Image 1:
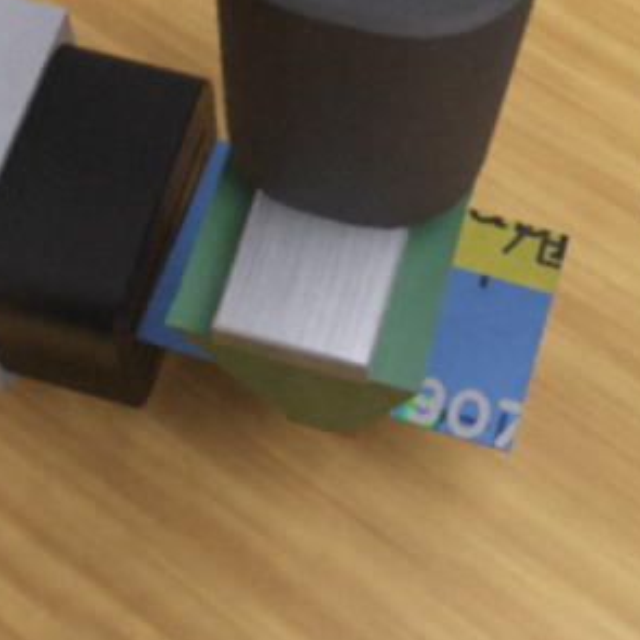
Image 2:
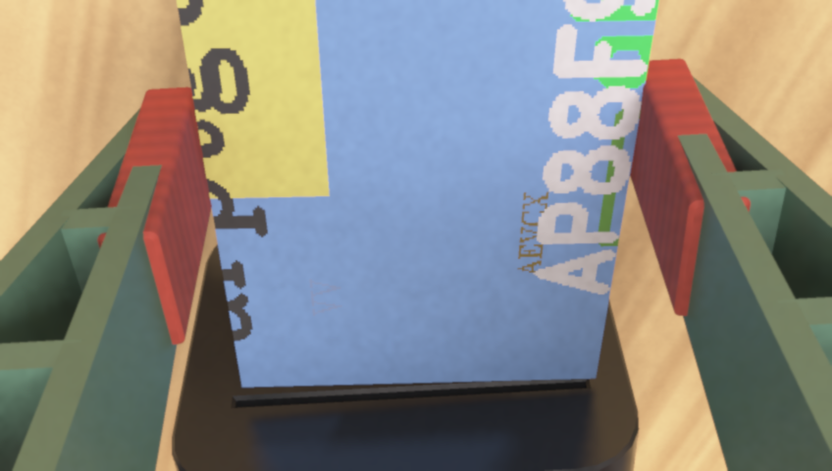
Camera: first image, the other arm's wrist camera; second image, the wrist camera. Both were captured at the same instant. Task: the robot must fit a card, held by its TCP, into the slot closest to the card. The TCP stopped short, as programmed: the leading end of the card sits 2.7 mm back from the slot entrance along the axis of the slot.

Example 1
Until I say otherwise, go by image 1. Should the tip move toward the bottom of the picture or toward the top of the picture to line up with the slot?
up

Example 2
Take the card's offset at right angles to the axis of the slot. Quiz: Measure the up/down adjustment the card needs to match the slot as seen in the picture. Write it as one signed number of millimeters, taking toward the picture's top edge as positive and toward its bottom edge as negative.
+1.2 mm

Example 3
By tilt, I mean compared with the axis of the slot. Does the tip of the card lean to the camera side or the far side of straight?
It leans to the far side, by 3.3°.

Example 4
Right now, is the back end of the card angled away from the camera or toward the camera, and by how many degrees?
Toward the camera, 3.3 degrees

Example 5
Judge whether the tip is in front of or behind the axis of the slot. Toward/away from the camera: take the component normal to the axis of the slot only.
in front
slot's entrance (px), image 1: x=169, y=227
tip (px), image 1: x=178, y=235
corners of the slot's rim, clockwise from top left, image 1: x=203, y=131, x=203, y=134, x=132, y=329, x=132, y=326
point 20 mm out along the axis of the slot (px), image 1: x=251, y=248
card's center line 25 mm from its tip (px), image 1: x=279, y=264
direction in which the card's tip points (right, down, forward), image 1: [-0.94, -0.28, 0.17]
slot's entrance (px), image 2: x=410, y=392
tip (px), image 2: x=419, y=381
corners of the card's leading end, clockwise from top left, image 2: x=251, y=383, x=585, y=375, x=586, y=379, x=251, y=387
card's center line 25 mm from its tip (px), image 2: x=419, y=261
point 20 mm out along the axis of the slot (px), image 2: x=403, y=296
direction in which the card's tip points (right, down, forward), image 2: [0.00, 0.75, 0.66]
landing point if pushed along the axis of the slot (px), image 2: x=420, y=393
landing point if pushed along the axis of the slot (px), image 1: x=167, y=232
